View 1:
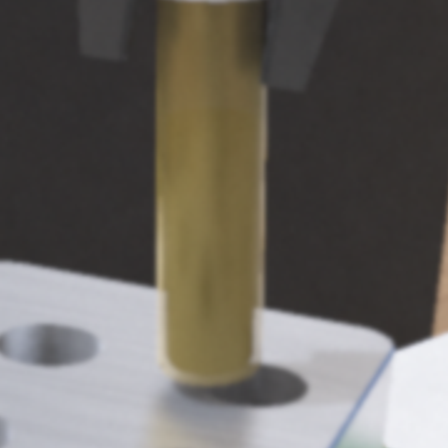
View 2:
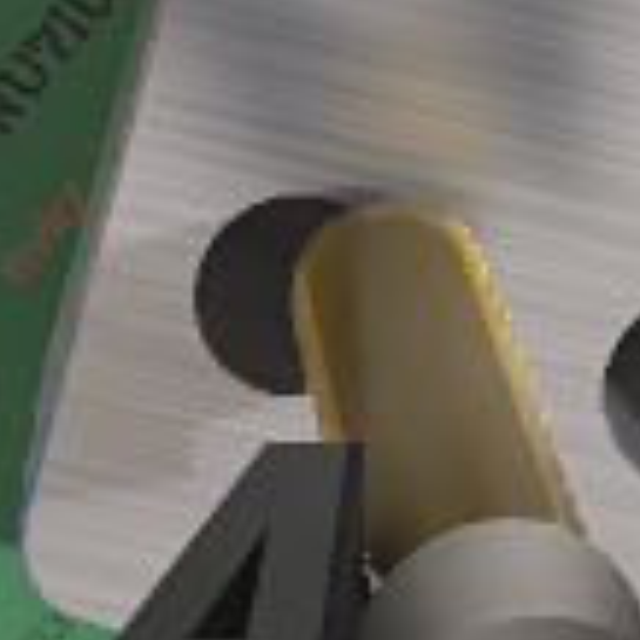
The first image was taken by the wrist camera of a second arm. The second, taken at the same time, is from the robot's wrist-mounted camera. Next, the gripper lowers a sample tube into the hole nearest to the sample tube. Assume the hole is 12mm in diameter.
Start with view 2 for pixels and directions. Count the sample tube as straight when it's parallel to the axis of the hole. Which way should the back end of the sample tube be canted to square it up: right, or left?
It should be canted left.
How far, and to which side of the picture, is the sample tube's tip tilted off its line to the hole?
4° to the left
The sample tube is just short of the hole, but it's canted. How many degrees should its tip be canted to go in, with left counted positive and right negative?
-4°
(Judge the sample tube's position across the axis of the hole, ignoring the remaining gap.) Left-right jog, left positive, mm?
5.2 mm
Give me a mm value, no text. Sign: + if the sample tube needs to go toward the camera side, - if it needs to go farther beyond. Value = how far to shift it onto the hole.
-0.7
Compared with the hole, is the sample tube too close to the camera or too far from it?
Too close
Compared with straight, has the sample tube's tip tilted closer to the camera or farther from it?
Closer to the camera.
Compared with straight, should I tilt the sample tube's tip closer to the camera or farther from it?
Farther from the camera.
